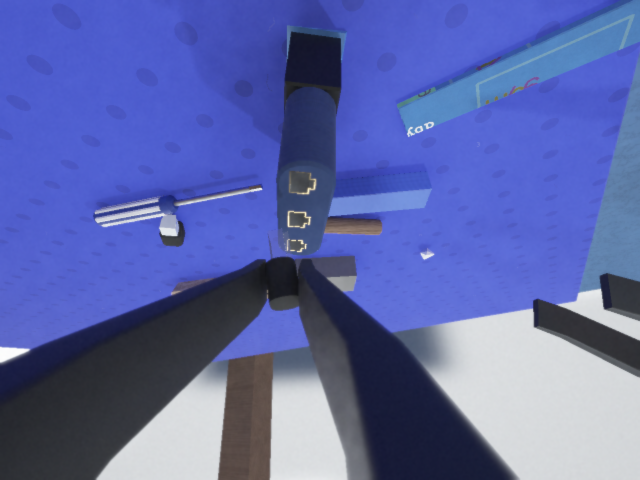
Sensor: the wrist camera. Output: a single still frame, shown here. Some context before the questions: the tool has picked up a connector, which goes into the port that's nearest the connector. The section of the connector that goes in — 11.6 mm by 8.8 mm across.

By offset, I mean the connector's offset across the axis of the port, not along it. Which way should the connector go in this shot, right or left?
It should go right.

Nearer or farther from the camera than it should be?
farther

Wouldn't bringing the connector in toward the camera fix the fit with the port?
Yes

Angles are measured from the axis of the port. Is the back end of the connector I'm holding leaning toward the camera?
Yes.

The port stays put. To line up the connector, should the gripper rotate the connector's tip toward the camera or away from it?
Rotate the tip 3° toward the camera.

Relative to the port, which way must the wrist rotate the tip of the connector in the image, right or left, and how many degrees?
Right, 12 degrees

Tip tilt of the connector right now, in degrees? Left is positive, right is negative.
+12°
